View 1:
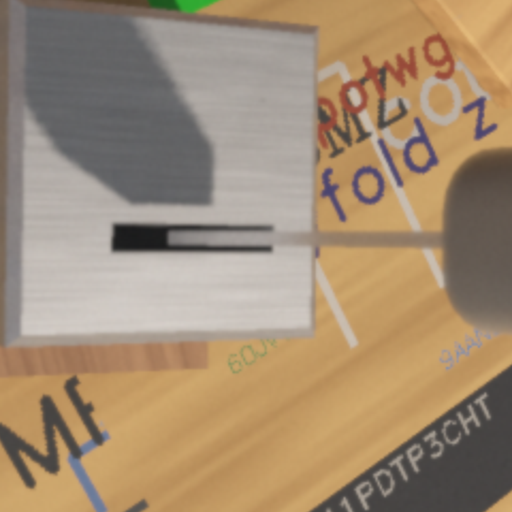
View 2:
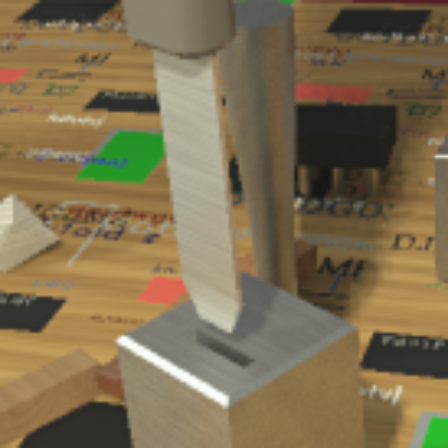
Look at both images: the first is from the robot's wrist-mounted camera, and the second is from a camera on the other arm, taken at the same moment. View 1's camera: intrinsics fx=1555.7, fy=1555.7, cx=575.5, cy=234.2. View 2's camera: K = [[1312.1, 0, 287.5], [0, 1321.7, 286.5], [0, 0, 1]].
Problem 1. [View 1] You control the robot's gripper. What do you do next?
It's lined up and straight, so guide it straight in.
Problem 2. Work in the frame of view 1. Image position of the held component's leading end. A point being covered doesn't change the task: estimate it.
(216, 238)
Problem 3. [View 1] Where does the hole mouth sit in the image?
(195, 238)
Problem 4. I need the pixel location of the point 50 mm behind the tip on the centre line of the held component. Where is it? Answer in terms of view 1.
(456, 240)
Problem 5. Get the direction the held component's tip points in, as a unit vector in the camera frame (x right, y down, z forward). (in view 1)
[-0.61, 0.00, 0.80]
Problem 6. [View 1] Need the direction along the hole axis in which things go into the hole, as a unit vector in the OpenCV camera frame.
[-0.61, 0.00, 0.80]
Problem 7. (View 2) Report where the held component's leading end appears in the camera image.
(215, 324)
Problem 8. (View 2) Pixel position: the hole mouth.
(218, 347)
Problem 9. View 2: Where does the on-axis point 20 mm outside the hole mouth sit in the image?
(209, 266)
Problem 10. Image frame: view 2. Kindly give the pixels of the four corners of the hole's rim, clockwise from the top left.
(183, 333), (194, 327), (255, 360), (243, 367)
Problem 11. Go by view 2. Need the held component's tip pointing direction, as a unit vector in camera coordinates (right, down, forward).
[0.07, 0.85, 0.52]
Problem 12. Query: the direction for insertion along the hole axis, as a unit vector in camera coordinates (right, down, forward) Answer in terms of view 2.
[0.07, 0.85, 0.52]
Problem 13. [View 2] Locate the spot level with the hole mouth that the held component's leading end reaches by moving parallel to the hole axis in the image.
(218, 347)
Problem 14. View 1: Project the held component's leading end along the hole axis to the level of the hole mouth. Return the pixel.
(195, 238)
